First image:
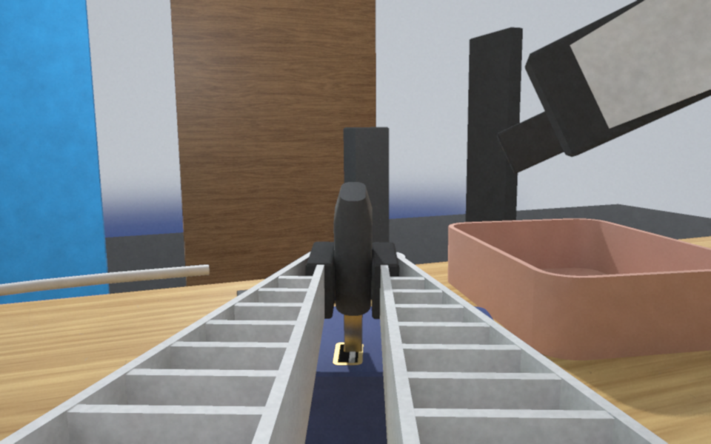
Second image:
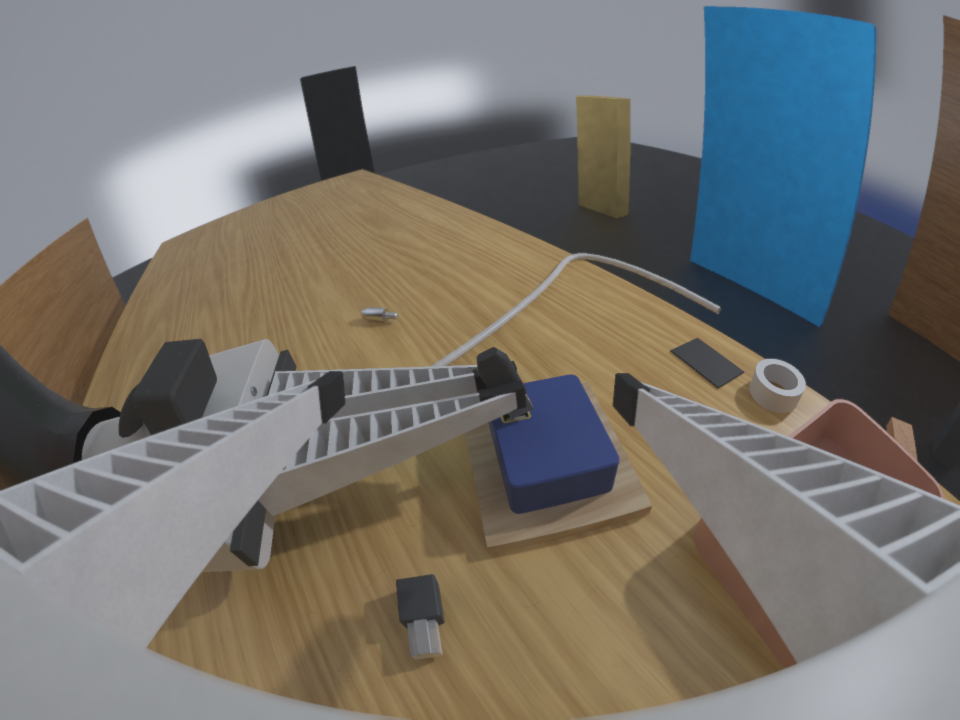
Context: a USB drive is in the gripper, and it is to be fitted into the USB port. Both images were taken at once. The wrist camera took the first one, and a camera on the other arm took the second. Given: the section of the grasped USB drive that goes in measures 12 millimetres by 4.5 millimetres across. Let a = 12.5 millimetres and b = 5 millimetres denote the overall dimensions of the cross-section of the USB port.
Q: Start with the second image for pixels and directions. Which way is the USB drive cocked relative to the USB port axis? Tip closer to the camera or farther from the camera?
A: farther

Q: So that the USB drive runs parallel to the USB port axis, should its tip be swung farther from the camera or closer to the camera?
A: closer
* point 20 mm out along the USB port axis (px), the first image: (347, 275)
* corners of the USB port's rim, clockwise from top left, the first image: (340, 344), (359, 344), (357, 363), (337, 363)
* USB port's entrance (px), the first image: (348, 353)
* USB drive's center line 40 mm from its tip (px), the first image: (353, 195)

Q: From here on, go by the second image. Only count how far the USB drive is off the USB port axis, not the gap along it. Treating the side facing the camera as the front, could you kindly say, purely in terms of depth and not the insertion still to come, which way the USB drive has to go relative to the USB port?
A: Toward the back

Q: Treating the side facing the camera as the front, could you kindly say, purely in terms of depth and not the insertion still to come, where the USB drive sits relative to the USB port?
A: In front of it
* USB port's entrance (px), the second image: (515, 415)

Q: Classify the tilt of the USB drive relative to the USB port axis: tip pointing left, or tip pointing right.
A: right
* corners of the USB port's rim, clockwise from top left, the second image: (502, 414), (526, 409), (529, 416), (504, 421)
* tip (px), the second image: (521, 411)
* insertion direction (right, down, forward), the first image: [0.01, 0.99, 0.16]
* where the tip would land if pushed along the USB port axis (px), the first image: (353, 348)
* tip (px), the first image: (353, 336)

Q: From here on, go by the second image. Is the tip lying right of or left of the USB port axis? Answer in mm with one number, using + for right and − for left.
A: 3.1

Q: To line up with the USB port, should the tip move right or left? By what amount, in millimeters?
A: left, 3.1 mm
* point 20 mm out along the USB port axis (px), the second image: (513, 385)
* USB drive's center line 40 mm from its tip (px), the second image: (487, 356)
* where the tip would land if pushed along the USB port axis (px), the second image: (521, 416)
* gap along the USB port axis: 3.4 mm

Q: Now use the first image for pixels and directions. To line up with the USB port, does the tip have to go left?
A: yes
